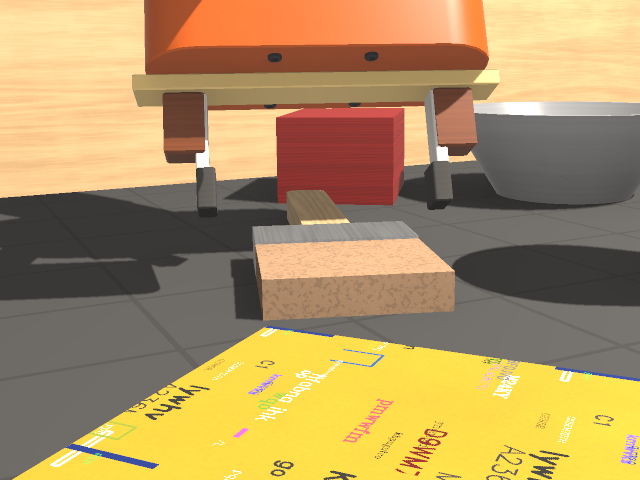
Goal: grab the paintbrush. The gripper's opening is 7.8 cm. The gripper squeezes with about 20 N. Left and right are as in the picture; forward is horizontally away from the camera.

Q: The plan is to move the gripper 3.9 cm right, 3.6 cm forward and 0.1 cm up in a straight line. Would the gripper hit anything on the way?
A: No
